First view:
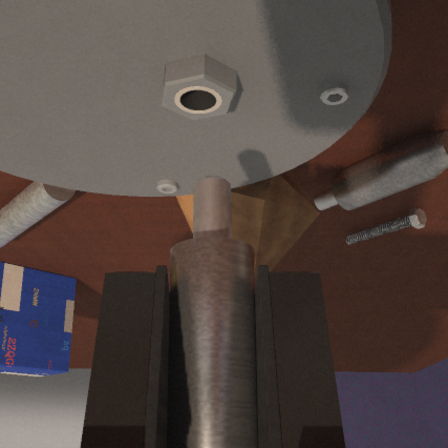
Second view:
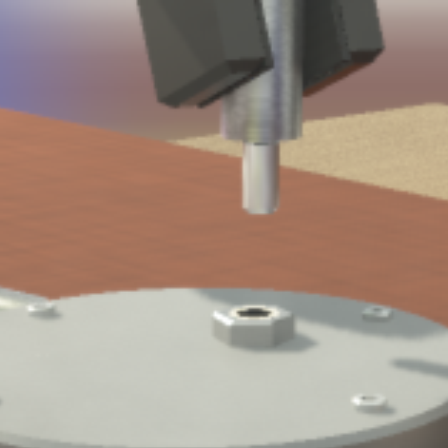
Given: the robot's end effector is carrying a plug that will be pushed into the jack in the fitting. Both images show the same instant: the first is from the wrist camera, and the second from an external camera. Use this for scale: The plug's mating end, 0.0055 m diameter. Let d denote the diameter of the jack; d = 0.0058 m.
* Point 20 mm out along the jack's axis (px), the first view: (194, 220)
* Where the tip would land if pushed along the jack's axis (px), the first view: (214, 93)
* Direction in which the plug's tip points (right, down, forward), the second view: [0.01, 0.91, 0.41]
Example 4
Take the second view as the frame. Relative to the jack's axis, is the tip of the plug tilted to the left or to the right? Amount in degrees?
0.4° left
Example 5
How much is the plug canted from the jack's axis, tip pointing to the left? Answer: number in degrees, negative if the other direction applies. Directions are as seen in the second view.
0.4
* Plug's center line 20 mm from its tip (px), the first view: (212, 313)
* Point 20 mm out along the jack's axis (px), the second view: (254, 179)
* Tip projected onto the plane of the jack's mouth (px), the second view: (260, 308)
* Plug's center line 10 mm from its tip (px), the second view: (261, 143)
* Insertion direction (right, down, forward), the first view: [0.02, -0.97, 0.25]
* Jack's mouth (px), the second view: (254, 313)
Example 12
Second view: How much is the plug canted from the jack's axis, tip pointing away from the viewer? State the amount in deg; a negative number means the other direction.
-1.6
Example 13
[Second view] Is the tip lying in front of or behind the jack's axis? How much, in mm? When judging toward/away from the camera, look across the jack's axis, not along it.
3.0 mm behind
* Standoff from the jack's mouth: 14.6 mm
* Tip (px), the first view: (212, 181)
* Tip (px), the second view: (260, 212)
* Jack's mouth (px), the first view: (198, 100)
